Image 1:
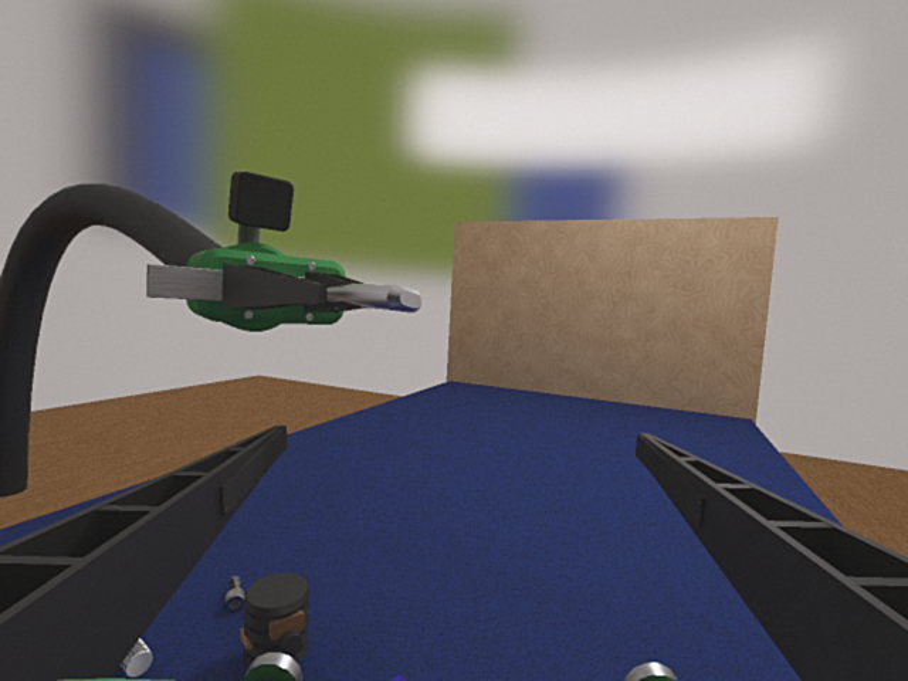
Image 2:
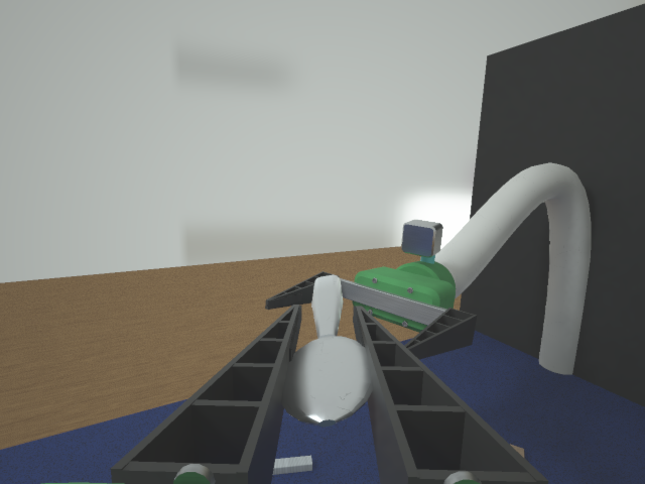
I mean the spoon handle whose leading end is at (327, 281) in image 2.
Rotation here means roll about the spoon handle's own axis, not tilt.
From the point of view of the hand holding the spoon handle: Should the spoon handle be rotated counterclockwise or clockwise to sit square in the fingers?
clockwise
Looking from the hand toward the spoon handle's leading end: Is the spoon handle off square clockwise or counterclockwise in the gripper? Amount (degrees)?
11° counterclockwise
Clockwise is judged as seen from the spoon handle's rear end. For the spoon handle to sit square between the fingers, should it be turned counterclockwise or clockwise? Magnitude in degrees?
11° clockwise
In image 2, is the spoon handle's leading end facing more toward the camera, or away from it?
away
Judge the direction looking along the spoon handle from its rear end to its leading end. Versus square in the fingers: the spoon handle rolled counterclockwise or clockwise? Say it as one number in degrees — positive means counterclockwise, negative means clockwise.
11
